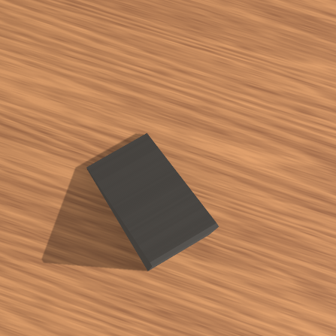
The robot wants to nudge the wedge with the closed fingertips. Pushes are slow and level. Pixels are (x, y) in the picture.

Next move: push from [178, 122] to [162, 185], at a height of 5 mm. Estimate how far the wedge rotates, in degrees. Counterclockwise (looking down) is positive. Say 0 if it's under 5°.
22
